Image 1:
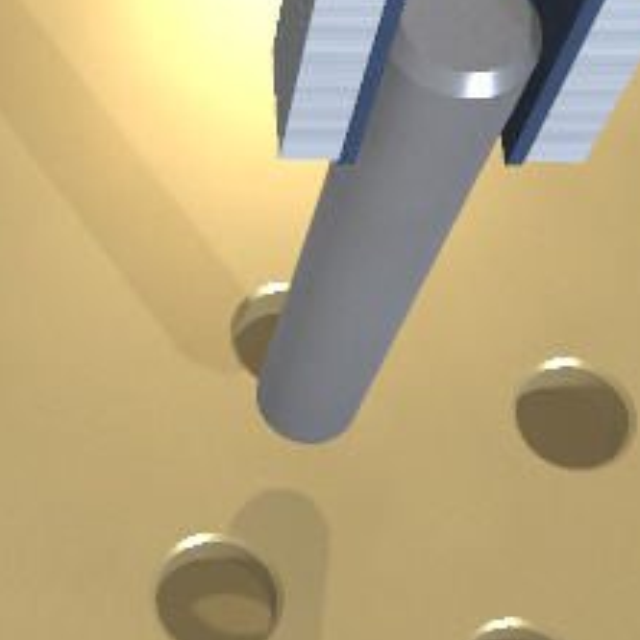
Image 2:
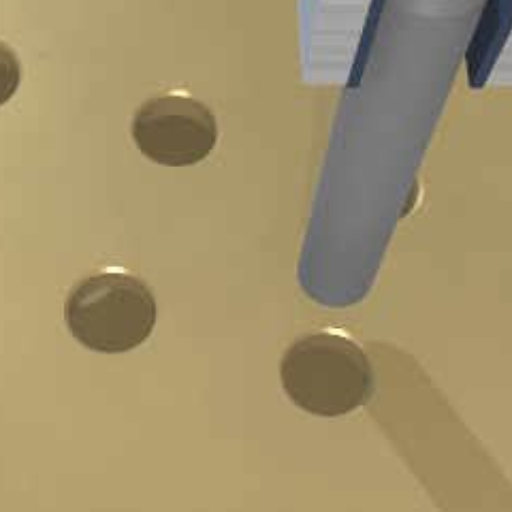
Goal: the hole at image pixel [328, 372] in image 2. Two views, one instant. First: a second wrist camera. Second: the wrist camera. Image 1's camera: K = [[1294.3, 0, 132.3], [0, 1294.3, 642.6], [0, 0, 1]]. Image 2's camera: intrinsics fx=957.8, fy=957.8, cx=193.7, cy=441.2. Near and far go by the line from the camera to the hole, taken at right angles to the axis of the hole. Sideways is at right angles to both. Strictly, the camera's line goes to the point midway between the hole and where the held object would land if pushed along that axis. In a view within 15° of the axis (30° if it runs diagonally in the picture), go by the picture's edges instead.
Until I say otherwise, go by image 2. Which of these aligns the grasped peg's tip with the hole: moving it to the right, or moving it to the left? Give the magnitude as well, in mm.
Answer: right, 5.7 mm
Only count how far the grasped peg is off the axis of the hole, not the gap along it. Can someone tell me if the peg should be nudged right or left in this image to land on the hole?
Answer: It should be nudged right.
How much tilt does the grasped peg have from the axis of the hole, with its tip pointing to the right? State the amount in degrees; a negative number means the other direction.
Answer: 2
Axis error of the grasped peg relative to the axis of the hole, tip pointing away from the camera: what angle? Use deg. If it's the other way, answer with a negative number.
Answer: -2
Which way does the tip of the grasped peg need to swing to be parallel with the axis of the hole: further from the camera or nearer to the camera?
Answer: further
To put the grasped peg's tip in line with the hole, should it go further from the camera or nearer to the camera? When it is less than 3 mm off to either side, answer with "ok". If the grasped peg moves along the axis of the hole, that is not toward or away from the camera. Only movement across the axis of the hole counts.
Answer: nearer
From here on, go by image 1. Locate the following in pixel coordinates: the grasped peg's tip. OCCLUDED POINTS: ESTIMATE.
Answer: [305, 401]
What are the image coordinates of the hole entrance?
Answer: [292, 335]
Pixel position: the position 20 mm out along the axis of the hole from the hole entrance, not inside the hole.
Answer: [318, 249]
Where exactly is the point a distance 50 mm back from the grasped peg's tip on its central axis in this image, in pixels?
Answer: [407, 156]
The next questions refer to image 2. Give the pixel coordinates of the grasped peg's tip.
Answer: [334, 277]
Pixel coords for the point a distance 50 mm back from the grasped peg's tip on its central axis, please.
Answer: [399, 74]
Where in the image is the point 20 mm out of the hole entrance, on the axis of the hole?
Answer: [350, 325]
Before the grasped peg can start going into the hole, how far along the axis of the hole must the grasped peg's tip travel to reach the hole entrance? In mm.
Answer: 8.1 mm
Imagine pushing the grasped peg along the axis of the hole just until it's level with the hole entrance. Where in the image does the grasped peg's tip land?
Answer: [325, 297]
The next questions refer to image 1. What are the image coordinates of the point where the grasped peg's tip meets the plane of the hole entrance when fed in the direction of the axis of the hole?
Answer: [295, 430]
